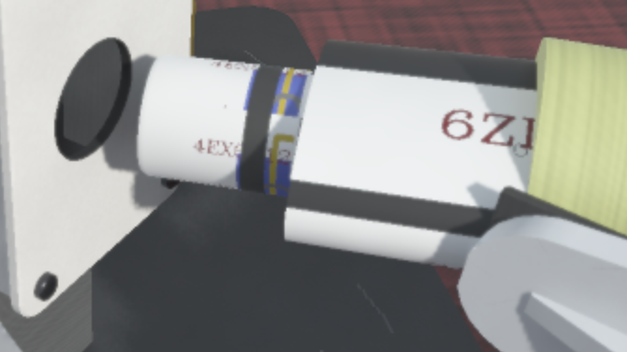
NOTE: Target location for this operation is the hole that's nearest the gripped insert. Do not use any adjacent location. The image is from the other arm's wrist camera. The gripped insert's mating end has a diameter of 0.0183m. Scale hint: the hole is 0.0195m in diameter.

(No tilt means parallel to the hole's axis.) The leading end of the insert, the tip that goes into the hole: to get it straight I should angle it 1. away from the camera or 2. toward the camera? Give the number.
1
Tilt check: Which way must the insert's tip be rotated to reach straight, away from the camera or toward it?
The tip must be rotated 15° away from the camera.
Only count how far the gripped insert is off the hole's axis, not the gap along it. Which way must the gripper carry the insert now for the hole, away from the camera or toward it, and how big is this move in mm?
Toward the camera, 6.8 mm.
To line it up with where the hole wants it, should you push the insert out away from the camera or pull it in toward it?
Pull in
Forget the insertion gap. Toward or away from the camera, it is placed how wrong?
Too far away from the camera
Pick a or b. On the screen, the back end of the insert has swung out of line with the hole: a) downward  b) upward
b
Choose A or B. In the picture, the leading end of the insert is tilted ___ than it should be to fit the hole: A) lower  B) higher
A
